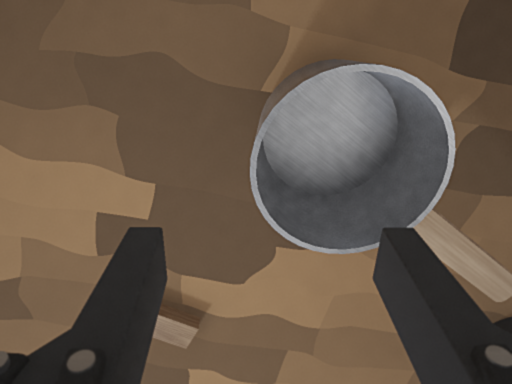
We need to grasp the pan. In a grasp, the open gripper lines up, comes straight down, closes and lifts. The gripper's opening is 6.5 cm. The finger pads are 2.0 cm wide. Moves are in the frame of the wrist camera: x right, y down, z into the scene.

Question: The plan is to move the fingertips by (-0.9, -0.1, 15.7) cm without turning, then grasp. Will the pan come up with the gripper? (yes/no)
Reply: no

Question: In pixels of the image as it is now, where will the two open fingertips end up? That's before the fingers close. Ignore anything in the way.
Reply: (204, 217) and (296, 218)

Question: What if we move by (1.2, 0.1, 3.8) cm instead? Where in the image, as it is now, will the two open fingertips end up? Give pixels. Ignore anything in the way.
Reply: (217, 242) and (377, 242)

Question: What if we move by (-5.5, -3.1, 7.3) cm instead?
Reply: (88, 167) and (221, 168)

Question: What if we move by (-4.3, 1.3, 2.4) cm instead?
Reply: (63, 278) and (241, 278)
